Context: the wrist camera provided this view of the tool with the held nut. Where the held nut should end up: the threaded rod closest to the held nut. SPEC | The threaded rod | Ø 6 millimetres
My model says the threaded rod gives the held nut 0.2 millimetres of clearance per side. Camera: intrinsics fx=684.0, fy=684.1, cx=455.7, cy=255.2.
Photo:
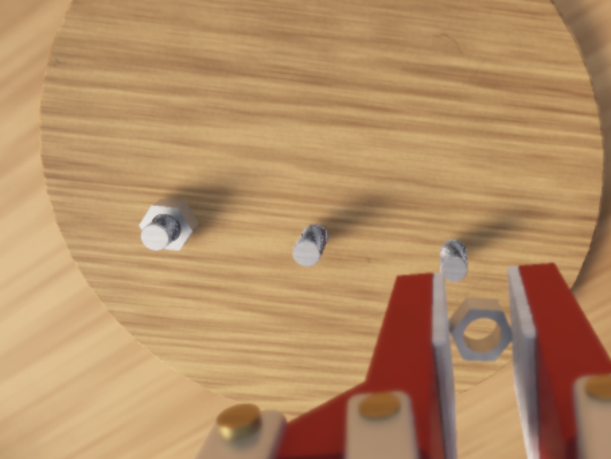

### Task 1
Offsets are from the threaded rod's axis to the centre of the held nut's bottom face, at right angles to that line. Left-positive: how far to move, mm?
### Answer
3.8 mm

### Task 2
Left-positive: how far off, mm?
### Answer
-3.8 mm

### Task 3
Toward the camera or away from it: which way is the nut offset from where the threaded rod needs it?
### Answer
Toward

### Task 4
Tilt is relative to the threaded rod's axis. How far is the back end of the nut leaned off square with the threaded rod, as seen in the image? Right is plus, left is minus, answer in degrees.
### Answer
6°

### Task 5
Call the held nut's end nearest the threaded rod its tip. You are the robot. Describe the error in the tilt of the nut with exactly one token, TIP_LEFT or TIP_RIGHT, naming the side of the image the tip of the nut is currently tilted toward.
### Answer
TIP_LEFT
